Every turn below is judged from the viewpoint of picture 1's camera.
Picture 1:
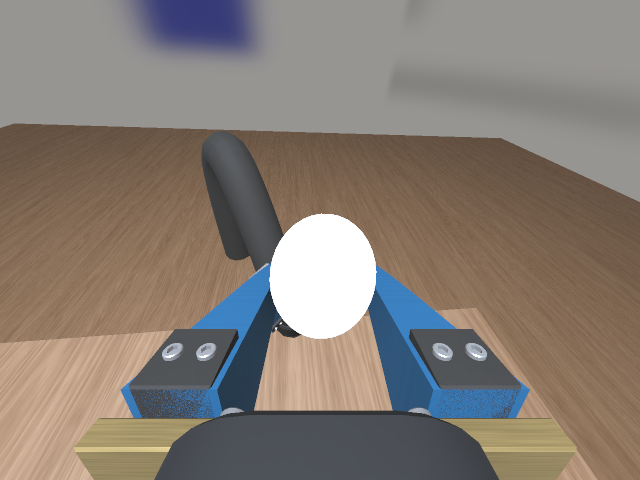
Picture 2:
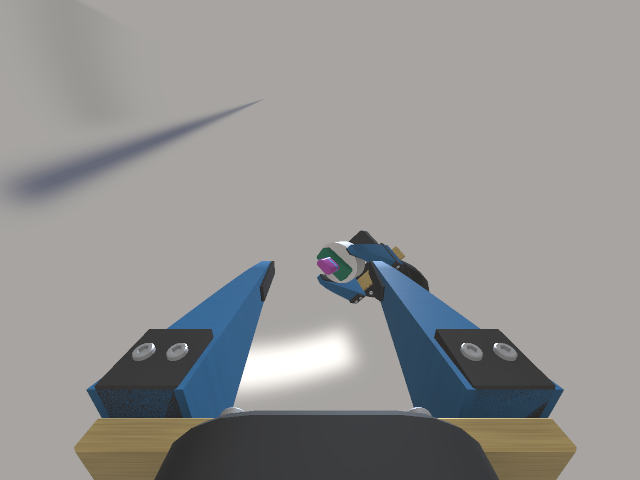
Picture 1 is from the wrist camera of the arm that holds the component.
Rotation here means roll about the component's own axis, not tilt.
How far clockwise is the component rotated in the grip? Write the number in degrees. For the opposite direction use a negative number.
+7
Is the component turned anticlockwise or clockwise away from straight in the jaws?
clockwise
